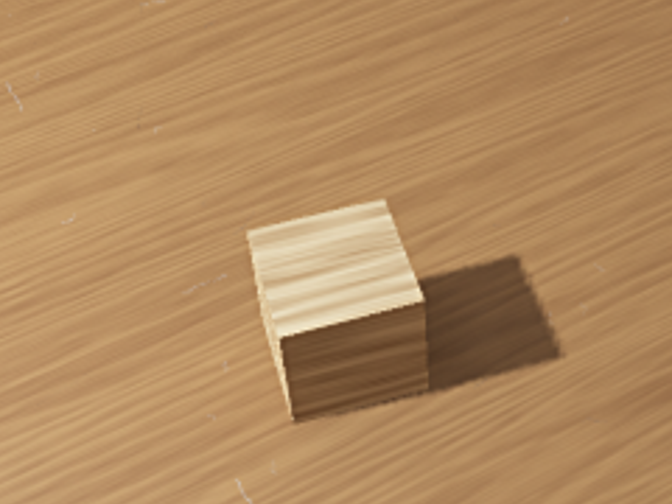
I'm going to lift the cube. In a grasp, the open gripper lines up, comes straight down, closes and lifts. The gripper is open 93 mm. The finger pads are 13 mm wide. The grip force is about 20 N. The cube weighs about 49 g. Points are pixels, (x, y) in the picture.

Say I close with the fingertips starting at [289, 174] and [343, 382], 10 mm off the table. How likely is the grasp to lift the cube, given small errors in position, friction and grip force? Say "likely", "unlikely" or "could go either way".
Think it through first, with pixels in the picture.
Way in: a finger hits the cube at [355, 311].
Answer: unlikely
